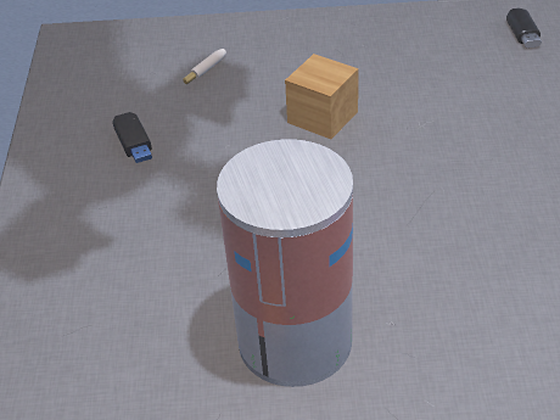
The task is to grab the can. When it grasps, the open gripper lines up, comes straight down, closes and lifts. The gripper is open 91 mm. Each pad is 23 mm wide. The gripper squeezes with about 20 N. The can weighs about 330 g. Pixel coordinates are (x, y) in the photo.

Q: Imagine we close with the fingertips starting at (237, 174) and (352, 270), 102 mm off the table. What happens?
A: It's held firmly, and lifts cleanly.
